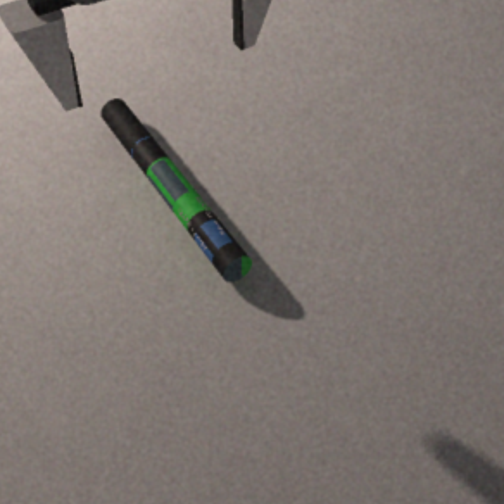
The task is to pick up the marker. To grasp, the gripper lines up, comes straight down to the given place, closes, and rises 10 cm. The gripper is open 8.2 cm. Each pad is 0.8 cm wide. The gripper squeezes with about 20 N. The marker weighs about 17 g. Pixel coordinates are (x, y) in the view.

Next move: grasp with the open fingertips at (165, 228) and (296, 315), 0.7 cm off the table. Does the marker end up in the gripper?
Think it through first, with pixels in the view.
Way in: clear.
The fingers overlap it by 0.9 cm from their tips.
They meet a corner or a slope.
That's too steep for friction to hold.
Answer: No.
